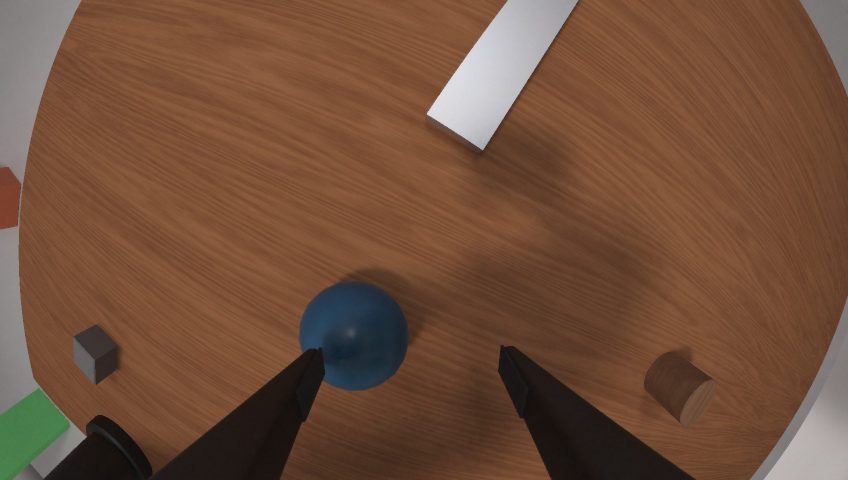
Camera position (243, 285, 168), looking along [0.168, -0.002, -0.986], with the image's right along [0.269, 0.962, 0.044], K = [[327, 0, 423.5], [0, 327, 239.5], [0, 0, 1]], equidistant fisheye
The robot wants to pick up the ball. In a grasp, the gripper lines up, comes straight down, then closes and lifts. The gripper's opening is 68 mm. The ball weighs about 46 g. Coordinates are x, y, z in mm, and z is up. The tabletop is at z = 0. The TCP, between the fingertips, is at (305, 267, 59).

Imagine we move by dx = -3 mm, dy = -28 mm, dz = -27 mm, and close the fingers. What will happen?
It's held firmly, and lifts cleanly.

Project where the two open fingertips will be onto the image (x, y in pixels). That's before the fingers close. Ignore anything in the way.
(283, 337) and (425, 340)
